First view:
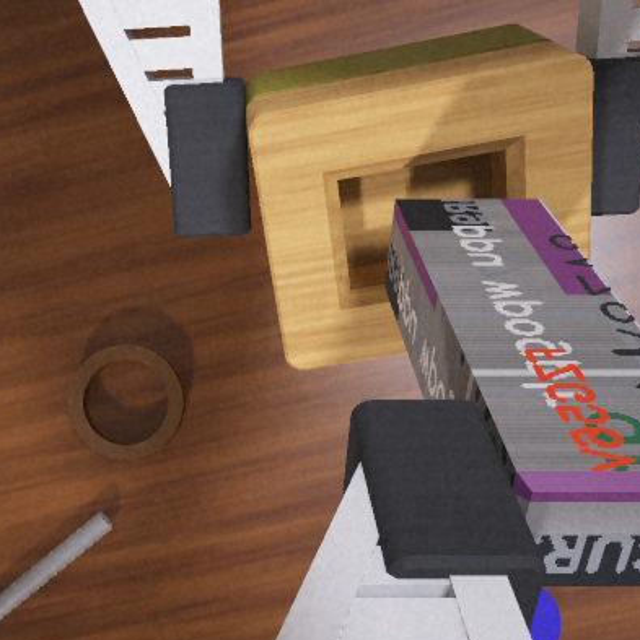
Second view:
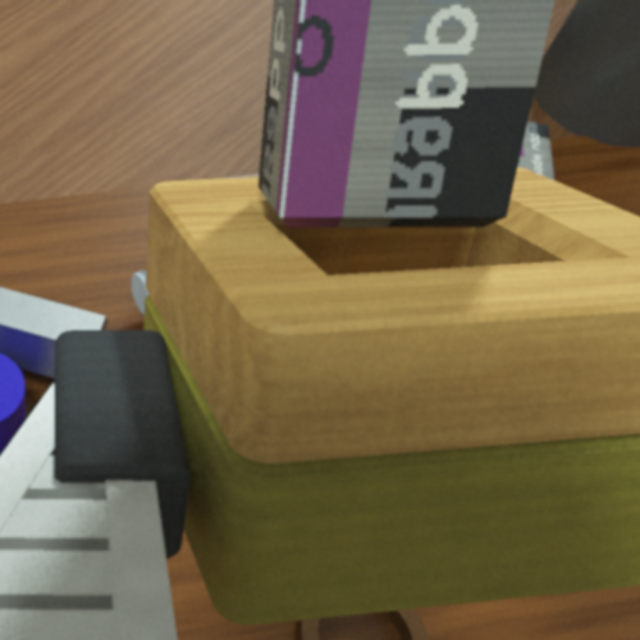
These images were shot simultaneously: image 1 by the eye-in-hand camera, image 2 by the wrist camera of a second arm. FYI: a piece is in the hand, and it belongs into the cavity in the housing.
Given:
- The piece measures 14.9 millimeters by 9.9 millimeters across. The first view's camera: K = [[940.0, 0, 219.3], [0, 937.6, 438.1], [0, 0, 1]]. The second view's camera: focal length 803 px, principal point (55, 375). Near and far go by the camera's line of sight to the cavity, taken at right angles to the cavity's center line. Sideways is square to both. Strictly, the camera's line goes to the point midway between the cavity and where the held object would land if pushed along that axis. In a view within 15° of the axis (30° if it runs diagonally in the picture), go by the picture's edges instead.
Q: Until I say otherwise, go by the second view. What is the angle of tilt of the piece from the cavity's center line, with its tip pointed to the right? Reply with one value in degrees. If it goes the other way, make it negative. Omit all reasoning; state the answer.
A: 2

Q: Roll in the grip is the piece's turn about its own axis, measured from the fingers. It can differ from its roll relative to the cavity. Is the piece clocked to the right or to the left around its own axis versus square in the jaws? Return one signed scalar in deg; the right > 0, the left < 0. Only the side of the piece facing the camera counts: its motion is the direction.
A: 0

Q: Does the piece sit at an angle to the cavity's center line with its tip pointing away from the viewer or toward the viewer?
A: toward

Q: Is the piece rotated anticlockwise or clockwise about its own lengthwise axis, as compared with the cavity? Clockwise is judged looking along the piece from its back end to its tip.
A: clockwise

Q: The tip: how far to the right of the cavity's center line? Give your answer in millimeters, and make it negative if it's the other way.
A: -3.6
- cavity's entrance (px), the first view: (427, 227)
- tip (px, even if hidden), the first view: (458, 240)
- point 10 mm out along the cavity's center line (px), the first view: (447, 260)
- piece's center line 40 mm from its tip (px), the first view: (581, 467)
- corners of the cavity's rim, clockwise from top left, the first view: (338, 184), (509, 153), (512, 267), (352, 295)
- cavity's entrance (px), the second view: (420, 226)
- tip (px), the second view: (369, 213)
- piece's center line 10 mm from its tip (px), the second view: (391, 68)
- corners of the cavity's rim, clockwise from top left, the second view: (273, 206), (484, 195), (592, 250), (340, 265)
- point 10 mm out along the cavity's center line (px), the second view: (451, 81)
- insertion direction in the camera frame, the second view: [0.01, 0.87, 0.49]
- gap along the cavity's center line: 0.5 mm
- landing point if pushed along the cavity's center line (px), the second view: (368, 220)
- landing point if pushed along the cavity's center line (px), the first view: (457, 239)

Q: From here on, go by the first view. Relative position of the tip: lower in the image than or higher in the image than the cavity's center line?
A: lower

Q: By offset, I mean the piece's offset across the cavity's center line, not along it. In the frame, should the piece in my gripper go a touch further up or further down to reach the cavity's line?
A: up

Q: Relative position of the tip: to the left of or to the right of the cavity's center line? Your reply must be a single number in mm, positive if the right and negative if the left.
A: 3.3
